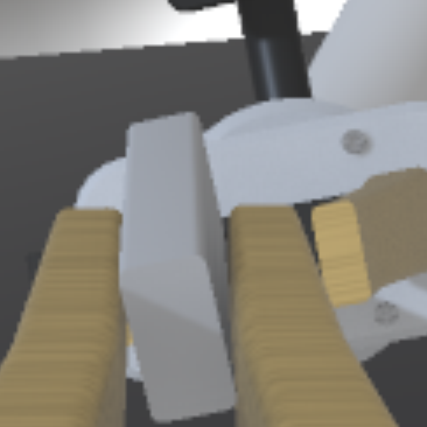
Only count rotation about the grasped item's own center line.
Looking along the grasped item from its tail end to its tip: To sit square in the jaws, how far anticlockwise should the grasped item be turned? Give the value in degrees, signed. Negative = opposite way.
-11.2

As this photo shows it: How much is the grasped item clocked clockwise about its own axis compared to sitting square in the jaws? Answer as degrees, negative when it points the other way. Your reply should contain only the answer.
-11.2

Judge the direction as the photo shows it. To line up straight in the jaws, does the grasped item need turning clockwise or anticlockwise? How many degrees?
Clockwise, 11.2°

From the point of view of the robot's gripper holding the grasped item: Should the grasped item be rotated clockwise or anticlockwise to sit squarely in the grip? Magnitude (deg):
Clockwise, 11.2°
